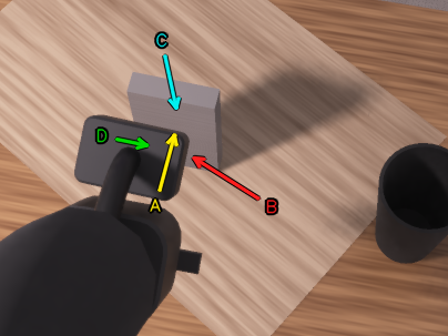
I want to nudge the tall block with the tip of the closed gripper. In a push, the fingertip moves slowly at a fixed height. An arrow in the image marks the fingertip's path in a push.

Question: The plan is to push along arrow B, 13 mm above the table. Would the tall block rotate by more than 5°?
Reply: Yes.
